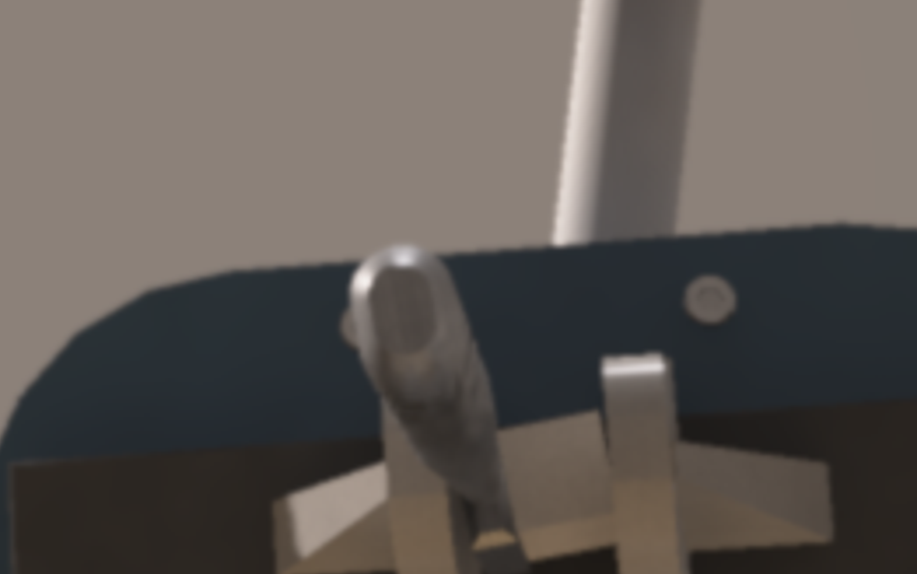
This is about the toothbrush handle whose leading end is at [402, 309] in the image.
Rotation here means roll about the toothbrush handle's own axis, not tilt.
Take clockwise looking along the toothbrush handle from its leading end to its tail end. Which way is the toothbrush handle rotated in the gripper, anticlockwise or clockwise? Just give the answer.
Anticlockwise
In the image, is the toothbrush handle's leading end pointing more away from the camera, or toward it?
Toward
